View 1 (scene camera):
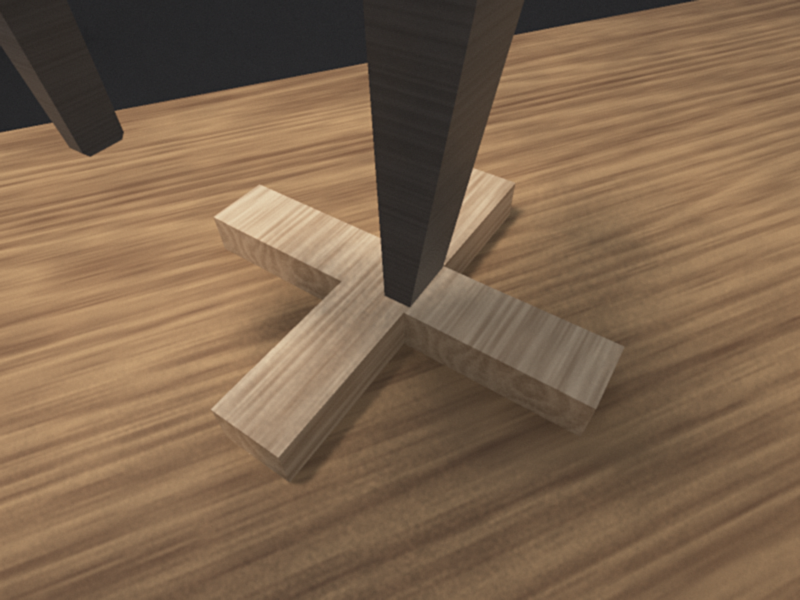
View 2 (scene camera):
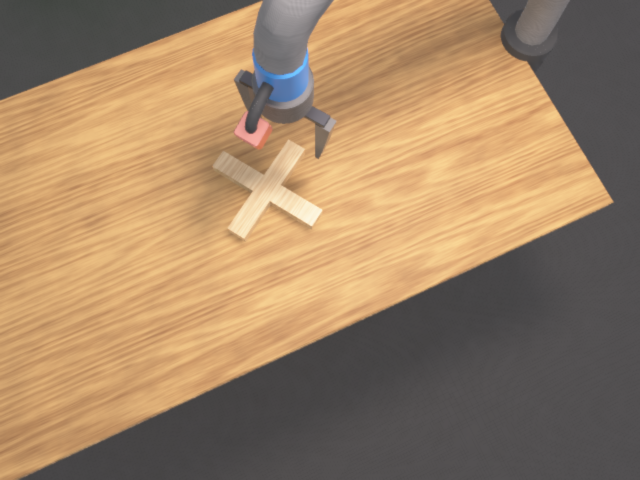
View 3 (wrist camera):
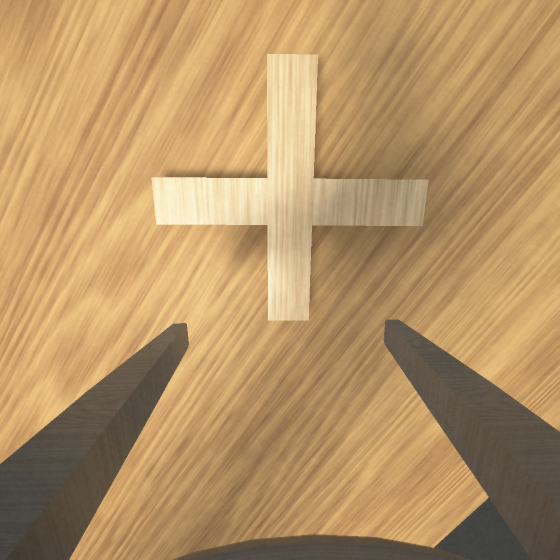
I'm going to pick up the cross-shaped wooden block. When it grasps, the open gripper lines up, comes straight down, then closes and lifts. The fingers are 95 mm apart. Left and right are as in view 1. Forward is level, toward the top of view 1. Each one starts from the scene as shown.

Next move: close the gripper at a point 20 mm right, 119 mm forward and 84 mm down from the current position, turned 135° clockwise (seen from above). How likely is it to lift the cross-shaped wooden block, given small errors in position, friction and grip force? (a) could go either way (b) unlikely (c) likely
b

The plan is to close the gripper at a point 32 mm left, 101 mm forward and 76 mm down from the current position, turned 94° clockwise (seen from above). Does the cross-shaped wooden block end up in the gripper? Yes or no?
Yes

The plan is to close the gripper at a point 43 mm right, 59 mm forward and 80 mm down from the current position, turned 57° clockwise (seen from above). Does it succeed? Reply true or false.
true
